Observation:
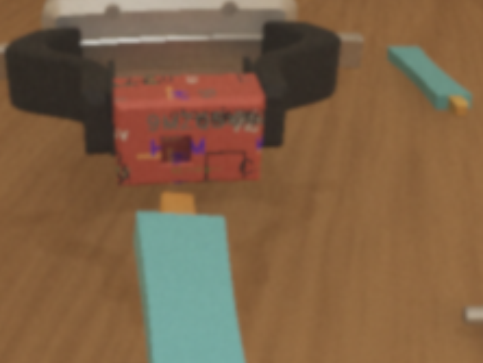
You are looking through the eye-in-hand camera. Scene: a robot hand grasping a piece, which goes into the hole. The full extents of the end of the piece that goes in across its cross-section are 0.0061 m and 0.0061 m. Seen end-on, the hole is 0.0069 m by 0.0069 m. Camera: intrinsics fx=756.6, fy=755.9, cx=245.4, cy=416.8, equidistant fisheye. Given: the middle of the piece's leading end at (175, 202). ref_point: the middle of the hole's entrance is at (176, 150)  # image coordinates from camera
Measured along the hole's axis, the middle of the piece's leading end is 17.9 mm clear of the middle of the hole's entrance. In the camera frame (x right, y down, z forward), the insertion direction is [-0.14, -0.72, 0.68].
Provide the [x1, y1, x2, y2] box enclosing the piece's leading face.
[162, 192, 188, 213]
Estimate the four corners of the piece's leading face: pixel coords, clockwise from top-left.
(165, 192), (188, 194), (185, 213), (162, 211)
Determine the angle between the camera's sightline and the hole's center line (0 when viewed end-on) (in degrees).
26°
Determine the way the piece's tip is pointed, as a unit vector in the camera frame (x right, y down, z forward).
[-0.14, -0.76, 0.64]
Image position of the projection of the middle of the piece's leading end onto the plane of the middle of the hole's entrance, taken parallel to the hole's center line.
(169, 163)
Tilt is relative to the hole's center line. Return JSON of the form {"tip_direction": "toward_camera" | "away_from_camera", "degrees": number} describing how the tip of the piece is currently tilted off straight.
{"tip_direction": "toward_camera", "degrees": 3}
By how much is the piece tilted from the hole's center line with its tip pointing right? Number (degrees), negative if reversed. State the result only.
1
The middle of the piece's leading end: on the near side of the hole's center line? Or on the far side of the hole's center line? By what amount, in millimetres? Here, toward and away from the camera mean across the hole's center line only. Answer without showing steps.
Far side, 3 mm
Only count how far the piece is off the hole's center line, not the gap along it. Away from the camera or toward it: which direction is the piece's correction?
Toward the camera.
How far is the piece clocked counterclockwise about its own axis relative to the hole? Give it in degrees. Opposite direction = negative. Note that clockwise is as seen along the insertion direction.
-8
